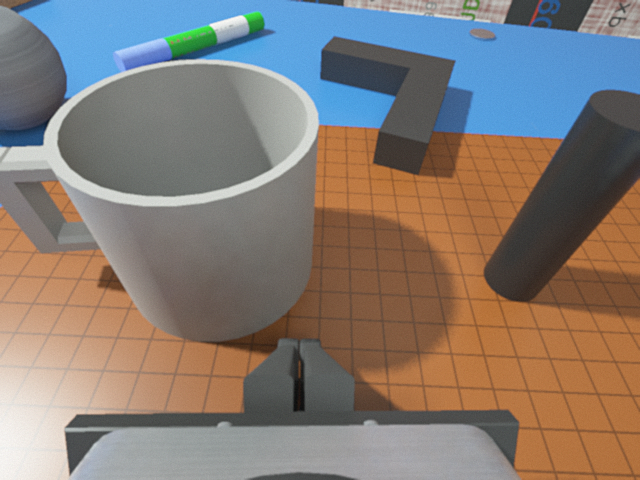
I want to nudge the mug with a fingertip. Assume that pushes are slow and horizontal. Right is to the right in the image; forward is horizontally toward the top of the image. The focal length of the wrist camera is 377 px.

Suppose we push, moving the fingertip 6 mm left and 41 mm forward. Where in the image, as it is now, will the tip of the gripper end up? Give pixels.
(288, 273)

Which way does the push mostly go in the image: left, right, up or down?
up

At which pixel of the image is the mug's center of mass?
(198, 214)

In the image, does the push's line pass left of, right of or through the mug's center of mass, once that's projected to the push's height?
Right of it

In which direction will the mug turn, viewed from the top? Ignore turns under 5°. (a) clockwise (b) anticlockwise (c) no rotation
b

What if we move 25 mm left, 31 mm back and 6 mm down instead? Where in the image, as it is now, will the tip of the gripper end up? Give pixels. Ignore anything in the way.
(218, 460)

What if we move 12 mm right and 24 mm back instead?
(332, 434)

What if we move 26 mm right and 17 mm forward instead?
(365, 323)

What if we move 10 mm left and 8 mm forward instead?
(274, 342)
